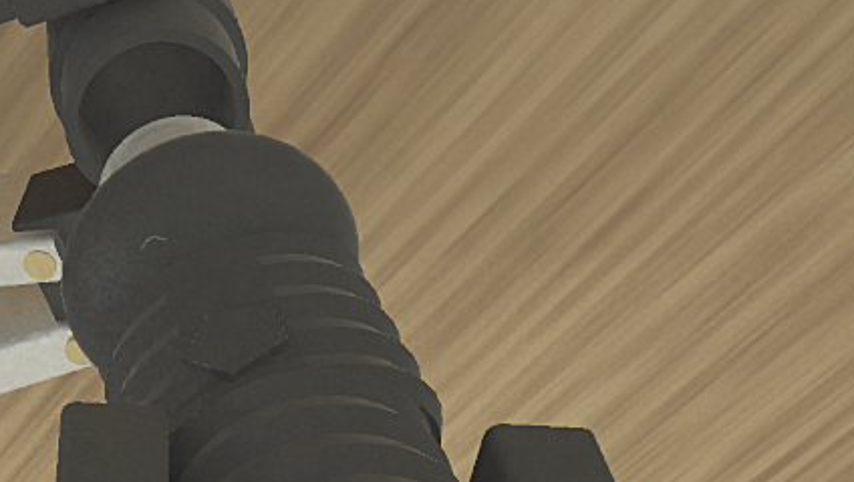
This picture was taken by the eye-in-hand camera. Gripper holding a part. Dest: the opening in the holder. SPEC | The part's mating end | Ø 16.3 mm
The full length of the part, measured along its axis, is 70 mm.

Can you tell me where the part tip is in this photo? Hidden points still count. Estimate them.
(172, 184)
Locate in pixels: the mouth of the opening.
(156, 119)
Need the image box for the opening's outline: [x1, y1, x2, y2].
[77, 41, 236, 191]
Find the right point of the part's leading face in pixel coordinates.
(243, 164)
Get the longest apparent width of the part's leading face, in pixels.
147 px
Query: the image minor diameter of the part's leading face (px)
126 px
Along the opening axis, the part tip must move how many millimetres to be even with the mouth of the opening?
12.4 mm
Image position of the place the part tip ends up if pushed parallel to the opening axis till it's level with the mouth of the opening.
(162, 135)
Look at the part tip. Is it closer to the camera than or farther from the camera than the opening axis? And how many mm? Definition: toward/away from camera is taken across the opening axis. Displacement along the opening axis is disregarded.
Farther, 2.0 mm
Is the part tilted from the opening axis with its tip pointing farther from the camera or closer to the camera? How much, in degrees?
Closer, 1.5 degrees
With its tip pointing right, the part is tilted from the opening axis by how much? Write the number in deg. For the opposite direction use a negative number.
-5.1
